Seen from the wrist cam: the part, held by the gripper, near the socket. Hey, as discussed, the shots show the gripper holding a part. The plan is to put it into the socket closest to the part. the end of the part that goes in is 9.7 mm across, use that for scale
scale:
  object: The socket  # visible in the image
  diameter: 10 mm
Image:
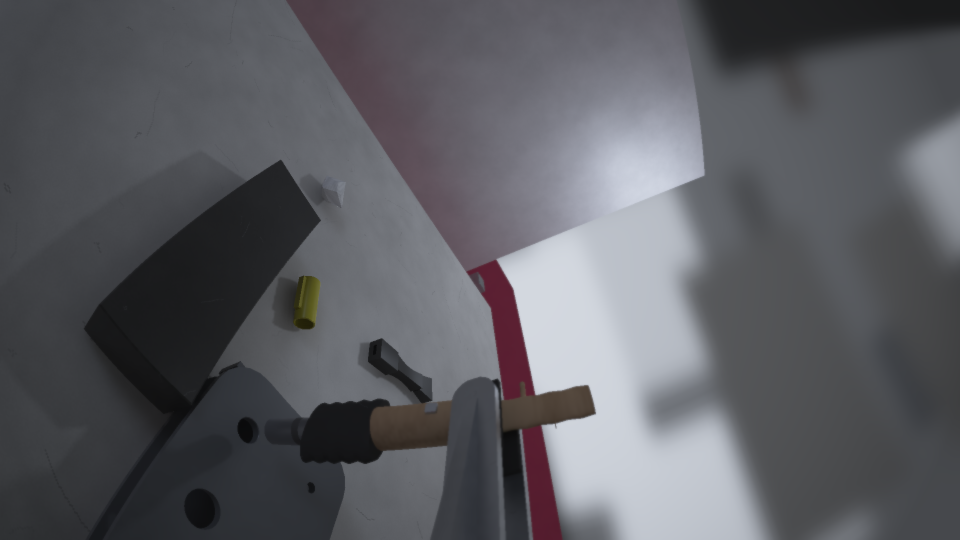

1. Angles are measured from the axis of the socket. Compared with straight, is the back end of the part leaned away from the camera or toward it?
Away from the camera

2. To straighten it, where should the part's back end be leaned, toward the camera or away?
It should be leaned toward the camera.

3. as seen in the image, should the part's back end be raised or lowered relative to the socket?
it should be raised.

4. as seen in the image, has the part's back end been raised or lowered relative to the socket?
it's been lowered.

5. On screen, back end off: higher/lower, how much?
Lower, 8°

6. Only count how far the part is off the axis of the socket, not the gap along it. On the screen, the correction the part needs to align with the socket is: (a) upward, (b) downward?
(a) upward

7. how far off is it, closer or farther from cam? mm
farther, 2.8 mm
